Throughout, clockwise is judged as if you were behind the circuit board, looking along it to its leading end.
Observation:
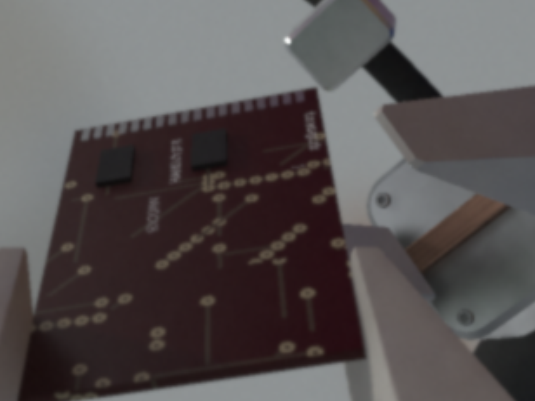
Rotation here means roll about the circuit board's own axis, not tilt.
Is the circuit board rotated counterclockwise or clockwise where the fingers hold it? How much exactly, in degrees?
12° counterclockwise
